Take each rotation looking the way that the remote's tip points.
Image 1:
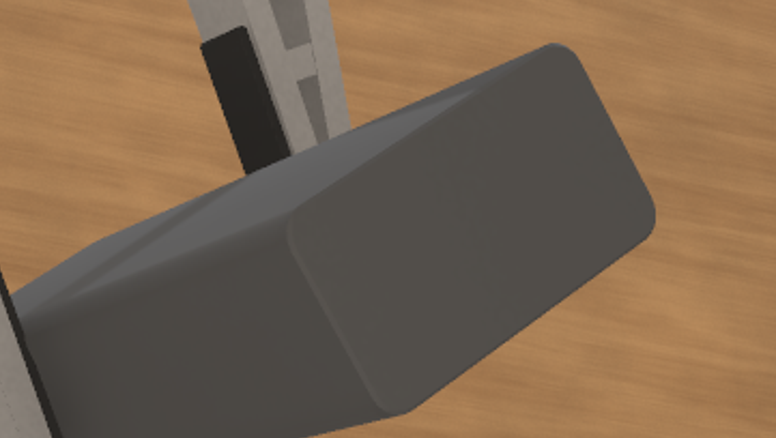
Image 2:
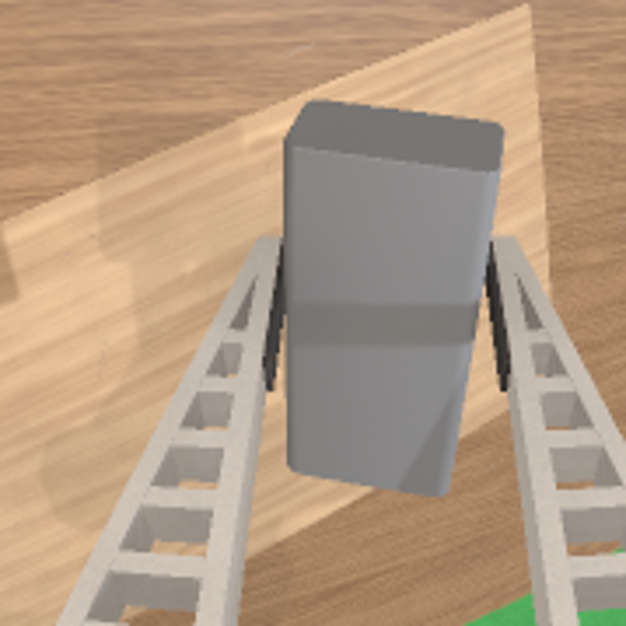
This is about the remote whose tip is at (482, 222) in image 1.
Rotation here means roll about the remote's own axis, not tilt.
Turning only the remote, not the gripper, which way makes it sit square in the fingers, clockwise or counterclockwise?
counterclockwise

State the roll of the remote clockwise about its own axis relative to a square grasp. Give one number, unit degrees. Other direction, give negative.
9.5
